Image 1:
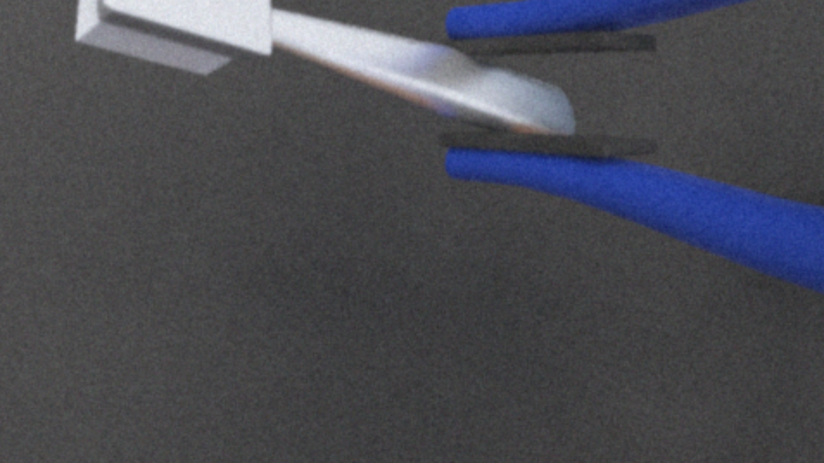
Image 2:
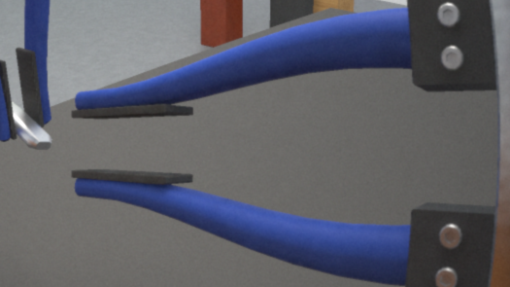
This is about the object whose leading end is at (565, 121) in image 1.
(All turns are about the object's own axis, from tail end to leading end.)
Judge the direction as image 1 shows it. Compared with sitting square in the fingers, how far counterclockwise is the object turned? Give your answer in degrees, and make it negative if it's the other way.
18.1

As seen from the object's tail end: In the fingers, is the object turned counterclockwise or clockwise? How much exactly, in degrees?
Counterclockwise, 18.1°

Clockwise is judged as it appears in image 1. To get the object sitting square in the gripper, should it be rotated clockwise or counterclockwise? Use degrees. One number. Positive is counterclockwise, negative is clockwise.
-18.1

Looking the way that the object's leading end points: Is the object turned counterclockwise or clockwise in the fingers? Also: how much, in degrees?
Counterclockwise, 18.1°
